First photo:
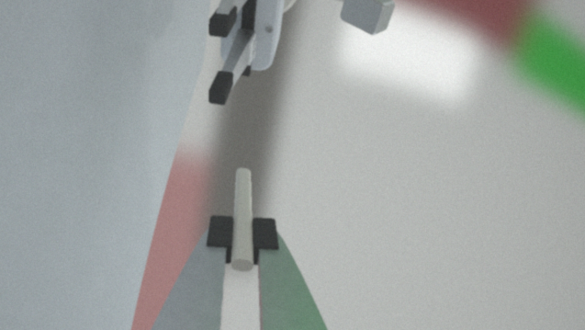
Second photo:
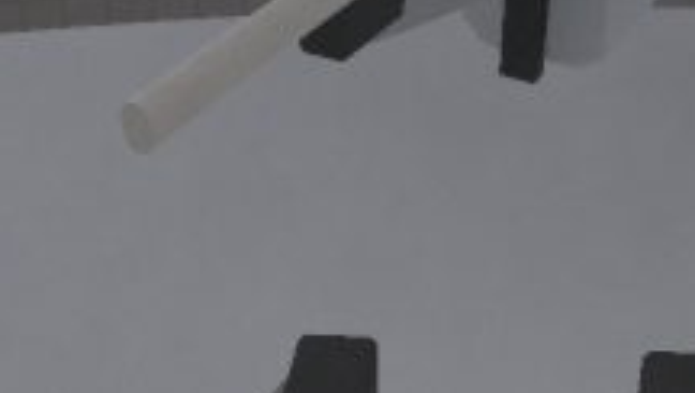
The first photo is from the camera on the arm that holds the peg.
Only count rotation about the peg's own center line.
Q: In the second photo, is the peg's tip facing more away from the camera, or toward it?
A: toward

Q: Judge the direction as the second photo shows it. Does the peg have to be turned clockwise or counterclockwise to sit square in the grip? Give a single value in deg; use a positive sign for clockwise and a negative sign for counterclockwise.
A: 6
